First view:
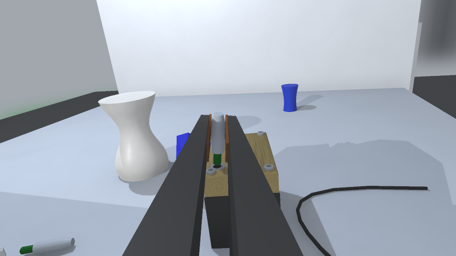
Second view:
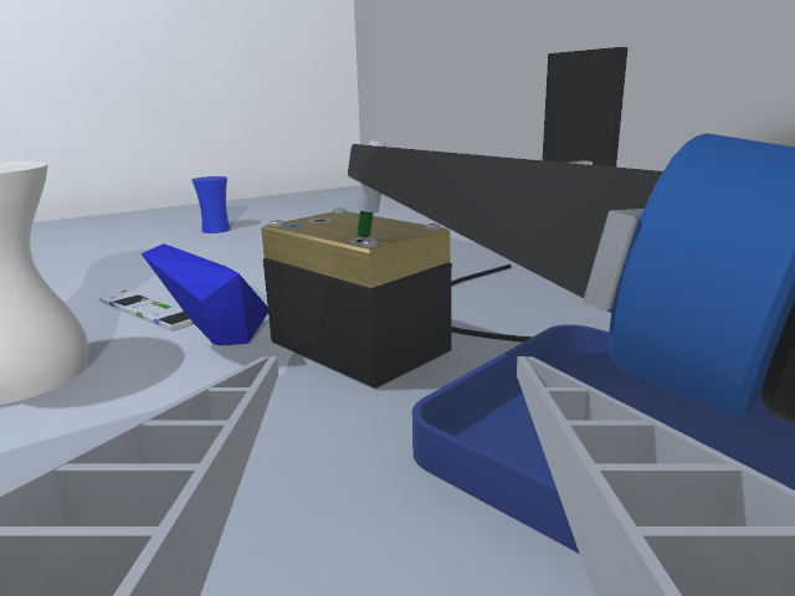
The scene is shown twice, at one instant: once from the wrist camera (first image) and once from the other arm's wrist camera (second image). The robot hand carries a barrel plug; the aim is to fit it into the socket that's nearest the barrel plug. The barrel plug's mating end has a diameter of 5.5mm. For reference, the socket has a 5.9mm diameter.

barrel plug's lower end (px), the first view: (217, 163)
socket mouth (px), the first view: (217, 166)
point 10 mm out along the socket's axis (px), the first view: (215, 153)
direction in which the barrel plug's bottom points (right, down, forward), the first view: [-0.04, 0.89, 0.45]
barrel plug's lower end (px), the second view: (363, 236)
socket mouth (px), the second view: (362, 240)
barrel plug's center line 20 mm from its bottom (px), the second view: (370, 187)
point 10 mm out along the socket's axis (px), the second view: (361, 216)
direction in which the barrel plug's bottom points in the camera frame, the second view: [-0.17, 0.94, 0.31]
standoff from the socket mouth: 0.20 cm
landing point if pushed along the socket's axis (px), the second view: (363, 240)
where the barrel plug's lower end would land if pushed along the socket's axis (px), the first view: (217, 166)
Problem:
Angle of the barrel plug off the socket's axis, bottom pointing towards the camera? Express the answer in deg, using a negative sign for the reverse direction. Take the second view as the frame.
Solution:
0.0
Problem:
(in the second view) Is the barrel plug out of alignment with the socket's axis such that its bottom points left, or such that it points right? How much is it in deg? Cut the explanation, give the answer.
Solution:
11.0 deg left
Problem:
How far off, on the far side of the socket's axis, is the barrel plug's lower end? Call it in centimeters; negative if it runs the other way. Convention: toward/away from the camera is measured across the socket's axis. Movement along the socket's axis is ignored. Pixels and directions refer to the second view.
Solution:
+0.01
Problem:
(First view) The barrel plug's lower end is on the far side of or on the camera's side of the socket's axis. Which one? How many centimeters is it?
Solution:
0.01 cm to the camera's side
